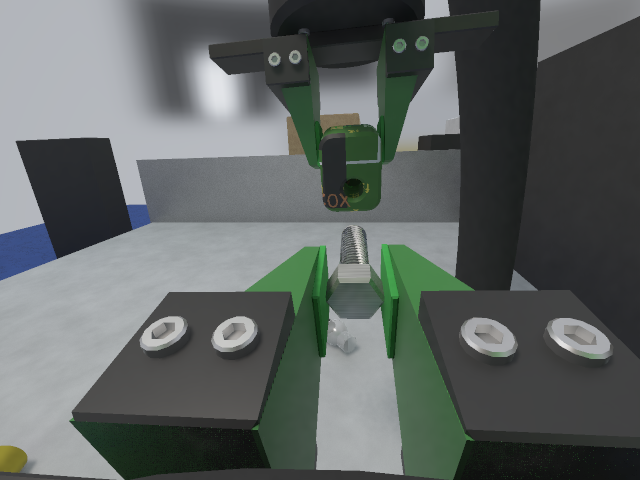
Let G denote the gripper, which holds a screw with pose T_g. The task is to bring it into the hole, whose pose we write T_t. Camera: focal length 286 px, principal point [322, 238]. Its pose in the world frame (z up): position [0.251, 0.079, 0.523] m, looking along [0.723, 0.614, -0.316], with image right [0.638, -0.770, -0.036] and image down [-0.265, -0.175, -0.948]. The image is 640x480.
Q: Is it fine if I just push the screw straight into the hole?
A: Yes. It's lined up and straight, so guide it straight in.
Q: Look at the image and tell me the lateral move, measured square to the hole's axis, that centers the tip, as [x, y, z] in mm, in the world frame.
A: [0.2, -0.3, 0.0]
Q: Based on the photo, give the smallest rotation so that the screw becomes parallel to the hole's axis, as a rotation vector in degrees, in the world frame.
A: [0, 0, 0]
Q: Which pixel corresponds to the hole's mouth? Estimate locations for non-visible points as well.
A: [353, 189]
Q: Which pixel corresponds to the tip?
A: [353, 235]
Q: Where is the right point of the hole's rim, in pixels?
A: [364, 189]
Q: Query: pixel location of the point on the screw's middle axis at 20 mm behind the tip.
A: [354, 273]
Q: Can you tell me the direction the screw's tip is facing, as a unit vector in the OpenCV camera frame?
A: [0.09, -0.51, 0.86]
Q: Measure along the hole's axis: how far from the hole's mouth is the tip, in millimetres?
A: 40.4 mm
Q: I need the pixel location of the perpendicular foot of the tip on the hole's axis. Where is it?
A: [355, 235]
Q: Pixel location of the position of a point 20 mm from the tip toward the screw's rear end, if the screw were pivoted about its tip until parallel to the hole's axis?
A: [354, 273]
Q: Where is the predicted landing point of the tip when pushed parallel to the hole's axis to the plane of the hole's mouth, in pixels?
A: [352, 189]
